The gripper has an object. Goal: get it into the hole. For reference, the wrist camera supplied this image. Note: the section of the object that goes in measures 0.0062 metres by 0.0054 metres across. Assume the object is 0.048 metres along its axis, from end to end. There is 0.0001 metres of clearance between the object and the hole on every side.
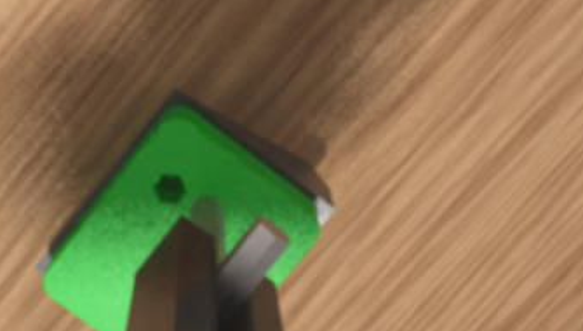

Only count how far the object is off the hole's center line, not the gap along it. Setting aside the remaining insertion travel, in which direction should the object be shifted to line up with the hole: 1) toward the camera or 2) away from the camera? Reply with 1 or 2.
1

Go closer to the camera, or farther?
Closer.
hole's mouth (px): [169, 189]
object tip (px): [207, 208]
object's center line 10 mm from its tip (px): [207, 226]
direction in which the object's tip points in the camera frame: [0.00, -0.17, 0.98]
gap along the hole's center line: 4.4 mm
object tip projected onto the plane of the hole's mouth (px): [208, 200]
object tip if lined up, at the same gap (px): [168, 197]
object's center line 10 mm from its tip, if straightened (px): [205, 227]
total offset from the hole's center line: 7.7 mm
